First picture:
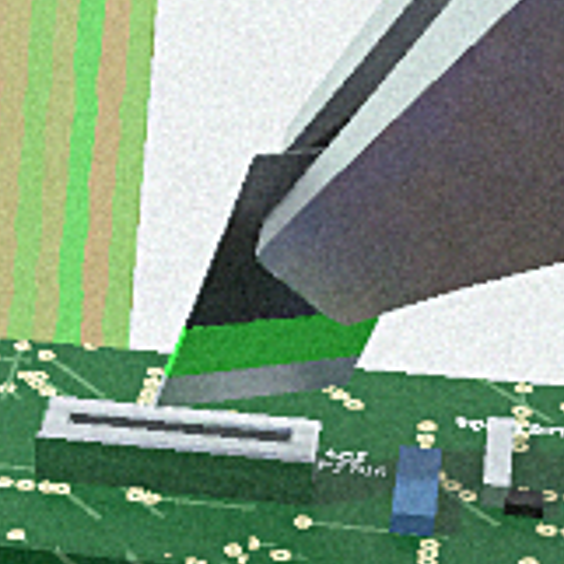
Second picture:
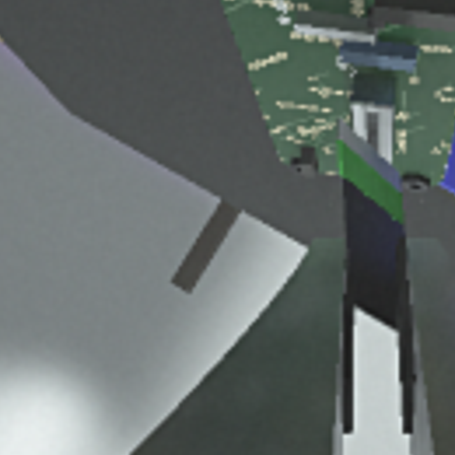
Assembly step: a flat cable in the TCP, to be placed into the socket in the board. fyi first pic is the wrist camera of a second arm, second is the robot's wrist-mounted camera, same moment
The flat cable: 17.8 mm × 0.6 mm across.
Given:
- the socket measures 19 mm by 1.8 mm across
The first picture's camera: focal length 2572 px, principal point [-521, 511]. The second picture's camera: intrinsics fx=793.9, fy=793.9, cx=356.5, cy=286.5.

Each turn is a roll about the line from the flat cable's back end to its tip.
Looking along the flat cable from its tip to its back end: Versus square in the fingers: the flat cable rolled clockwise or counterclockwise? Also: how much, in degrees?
32 degrees clockwise
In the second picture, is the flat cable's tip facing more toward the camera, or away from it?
away
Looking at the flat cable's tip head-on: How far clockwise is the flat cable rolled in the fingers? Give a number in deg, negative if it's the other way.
32
